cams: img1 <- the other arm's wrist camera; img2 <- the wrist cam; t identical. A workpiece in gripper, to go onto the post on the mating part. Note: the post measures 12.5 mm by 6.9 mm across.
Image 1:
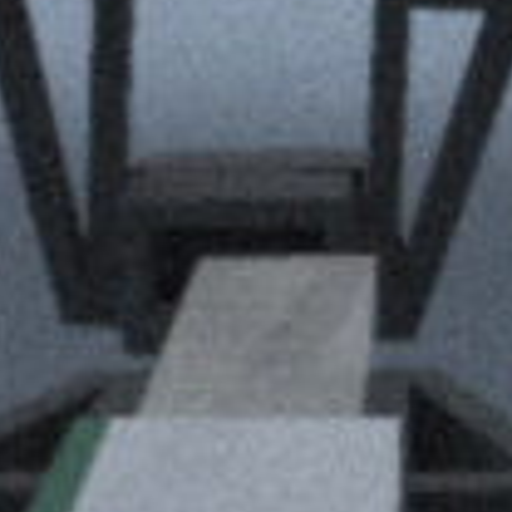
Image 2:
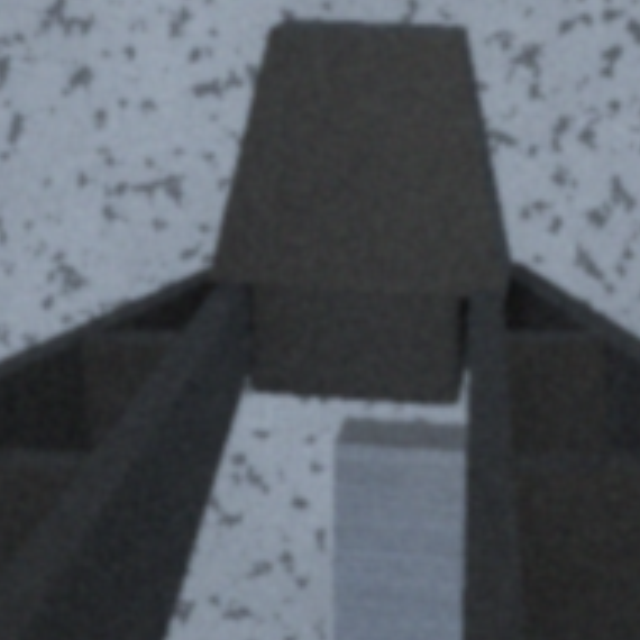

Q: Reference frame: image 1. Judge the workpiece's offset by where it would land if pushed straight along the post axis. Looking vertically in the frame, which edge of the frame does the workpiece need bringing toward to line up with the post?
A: The bottom edge

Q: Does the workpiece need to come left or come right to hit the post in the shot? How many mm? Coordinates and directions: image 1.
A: Right, 4 mm

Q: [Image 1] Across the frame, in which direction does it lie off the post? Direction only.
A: left
